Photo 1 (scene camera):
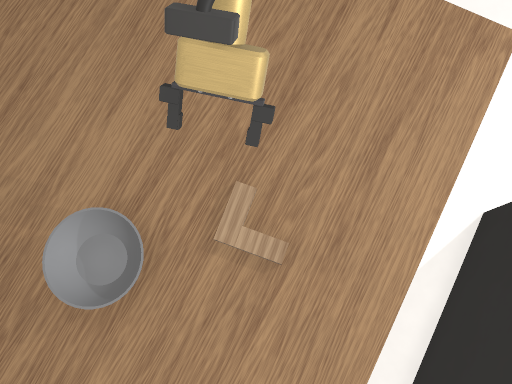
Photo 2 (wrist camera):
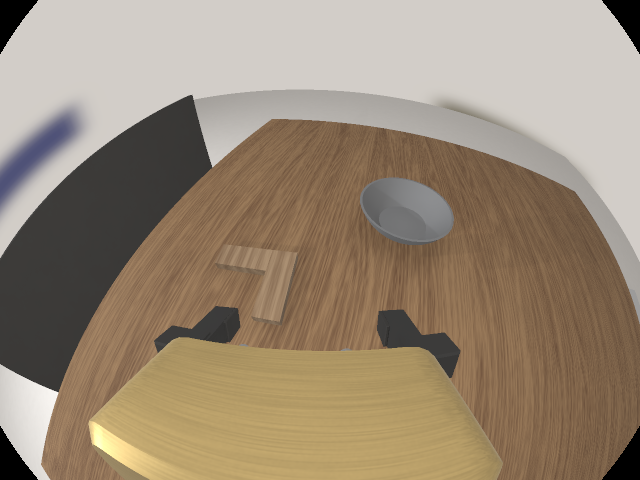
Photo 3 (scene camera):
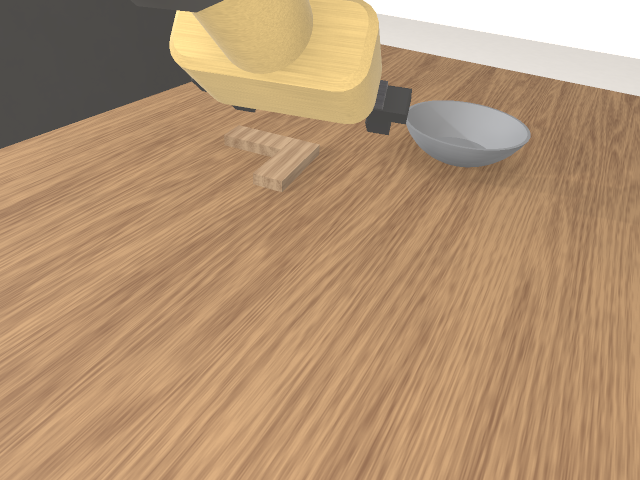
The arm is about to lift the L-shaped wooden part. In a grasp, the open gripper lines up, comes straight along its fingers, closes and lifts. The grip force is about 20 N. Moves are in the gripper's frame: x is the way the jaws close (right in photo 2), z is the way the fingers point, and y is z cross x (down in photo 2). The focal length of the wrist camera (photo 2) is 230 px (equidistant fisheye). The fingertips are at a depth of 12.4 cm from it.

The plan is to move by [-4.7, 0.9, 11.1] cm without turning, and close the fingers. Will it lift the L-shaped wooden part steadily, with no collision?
Yes.

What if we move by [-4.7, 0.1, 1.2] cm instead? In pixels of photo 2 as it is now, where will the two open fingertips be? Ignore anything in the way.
[185, 304] and [296, 313]

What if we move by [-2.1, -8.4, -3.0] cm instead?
[165, 164] and [348, 150]

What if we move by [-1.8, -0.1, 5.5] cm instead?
[242, 284] and [340, 286]

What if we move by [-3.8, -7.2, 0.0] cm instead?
[174, 195] and [308, 188]
